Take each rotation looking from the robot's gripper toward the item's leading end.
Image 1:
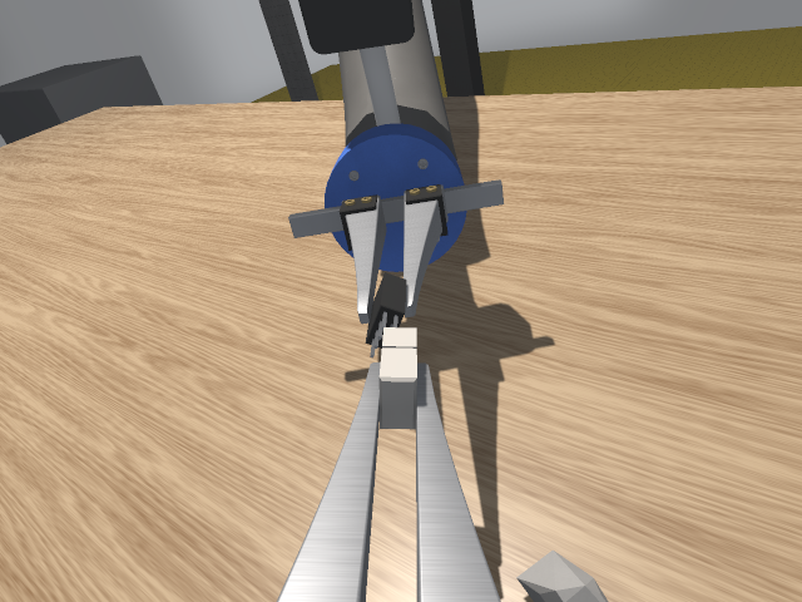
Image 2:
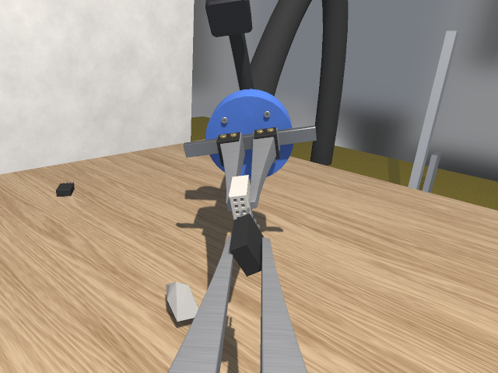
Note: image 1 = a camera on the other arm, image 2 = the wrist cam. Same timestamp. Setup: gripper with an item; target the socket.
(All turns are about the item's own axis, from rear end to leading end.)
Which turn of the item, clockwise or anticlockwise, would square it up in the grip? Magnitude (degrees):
Clockwise, 30 deg
